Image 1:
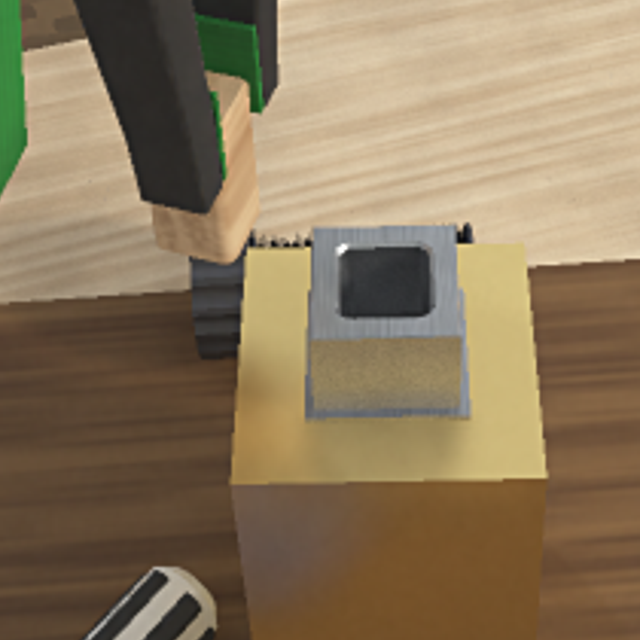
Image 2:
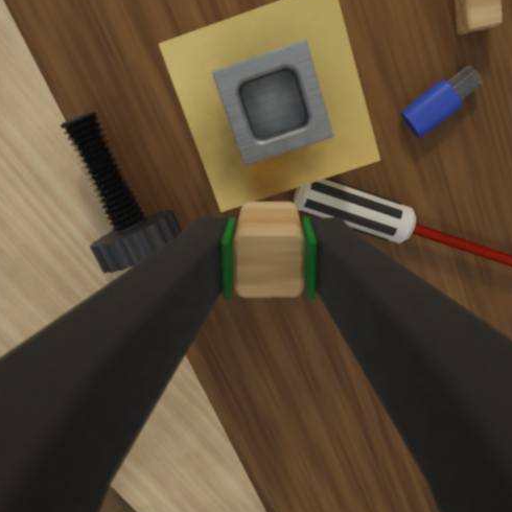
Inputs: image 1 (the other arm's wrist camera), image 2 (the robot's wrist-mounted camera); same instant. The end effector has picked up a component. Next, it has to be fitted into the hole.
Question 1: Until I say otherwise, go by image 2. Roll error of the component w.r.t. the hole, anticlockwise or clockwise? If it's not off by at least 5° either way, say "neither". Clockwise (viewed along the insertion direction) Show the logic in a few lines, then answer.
Across its tip, its midline runs from (244, 228) to (293, 227)
Matched to the hole, that would run from (245, 235) to (292, 220)
So it's rolled about 18° clockwise
=> Clockwise

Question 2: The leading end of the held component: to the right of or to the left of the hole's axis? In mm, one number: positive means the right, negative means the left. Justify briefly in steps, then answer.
Tip at (269, 227), hole at (274, 105)
Gap along the axis ≈ 1.3 mm
Pushed straight in, it lands at (269, 226)
Its miss has a component of 5.5 px to the left
Scale that way ≈ 3.16 px/mm
Offset = 5.5 / 3.16 = 1.7 mm
=> -1.7

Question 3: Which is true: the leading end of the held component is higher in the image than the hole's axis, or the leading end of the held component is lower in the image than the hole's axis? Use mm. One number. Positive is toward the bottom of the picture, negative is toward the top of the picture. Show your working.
Tip at (269, 227), hole at (274, 105)
Gap along the axis ≈ 1.3 mm
Pushed straight in, it lands at (269, 226)
Its miss has a component of 121.6 px toward the bottom of the picture
Scale that way ≈ 3.16 px/mm
Offset = 121.6 / 3.16 = 38.5 mm
=> 38.5
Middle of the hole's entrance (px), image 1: (384, 279)
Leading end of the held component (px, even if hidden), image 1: (209, 228)
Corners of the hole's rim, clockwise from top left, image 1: (338, 245), (429, 243), (432, 314), (337, 316)
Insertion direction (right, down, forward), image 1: [0.03, 0.76, 0.65]
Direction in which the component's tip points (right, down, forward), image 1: [0.03, 0.76, 0.65]
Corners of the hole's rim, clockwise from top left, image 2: (235, 84), (294, 64), (312, 125), (255, 144)
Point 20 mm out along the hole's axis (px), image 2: (275, 106)
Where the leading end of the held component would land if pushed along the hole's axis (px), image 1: (209, 232)
